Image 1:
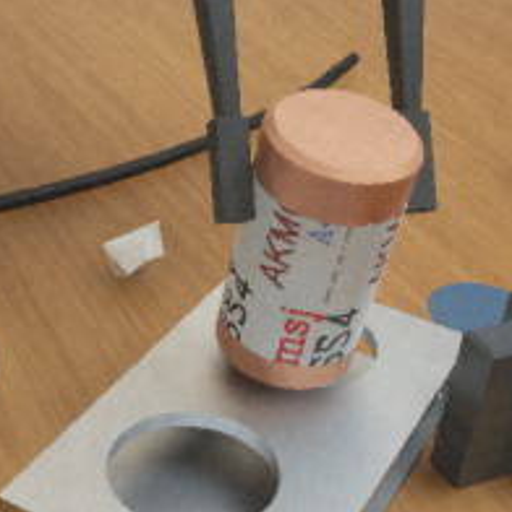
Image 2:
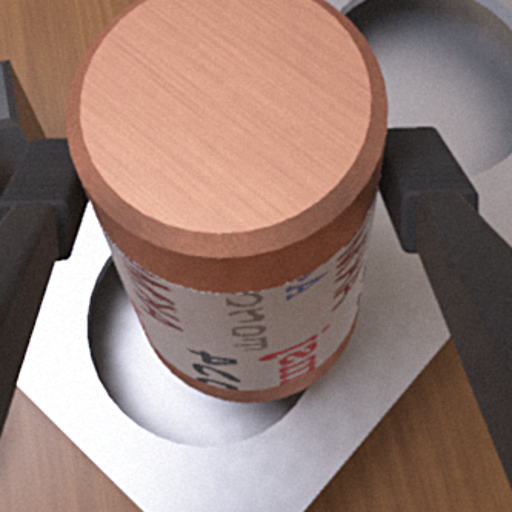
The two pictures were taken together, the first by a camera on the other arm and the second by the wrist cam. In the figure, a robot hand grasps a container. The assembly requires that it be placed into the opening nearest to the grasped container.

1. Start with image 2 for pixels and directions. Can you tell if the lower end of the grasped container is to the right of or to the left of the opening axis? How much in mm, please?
7.4 mm right

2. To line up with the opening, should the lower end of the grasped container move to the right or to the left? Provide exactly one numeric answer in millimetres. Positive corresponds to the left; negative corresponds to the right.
7.4

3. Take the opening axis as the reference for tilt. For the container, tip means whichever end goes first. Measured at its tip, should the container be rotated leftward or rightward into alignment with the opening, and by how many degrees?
Leftward, 3°

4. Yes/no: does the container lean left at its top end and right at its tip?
yes

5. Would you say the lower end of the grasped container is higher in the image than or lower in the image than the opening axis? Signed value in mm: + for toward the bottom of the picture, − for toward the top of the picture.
-4.0

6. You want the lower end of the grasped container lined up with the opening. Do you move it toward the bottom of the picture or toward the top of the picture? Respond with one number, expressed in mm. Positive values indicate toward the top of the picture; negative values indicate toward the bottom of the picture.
-4.0

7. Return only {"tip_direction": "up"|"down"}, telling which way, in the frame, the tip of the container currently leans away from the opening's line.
{"tip_direction": "down"}

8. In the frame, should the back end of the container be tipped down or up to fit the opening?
down
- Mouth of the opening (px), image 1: (303, 340)
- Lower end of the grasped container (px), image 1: (282, 343)
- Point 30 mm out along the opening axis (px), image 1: (318, 246)
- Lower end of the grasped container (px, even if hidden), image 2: (247, 295)
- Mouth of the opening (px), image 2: (204, 322)
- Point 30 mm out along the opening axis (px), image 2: (199, 287)
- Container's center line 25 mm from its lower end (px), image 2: (240, 240)
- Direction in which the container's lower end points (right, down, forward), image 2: [0.11, 0.47, 0.87]
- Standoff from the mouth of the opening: 2.5 mm
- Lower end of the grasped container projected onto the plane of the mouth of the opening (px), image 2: (247, 298)
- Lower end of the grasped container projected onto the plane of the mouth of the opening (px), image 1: (281, 351)

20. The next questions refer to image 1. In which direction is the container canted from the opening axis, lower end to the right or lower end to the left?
Left

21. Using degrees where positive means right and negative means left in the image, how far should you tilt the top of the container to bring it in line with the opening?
-6°
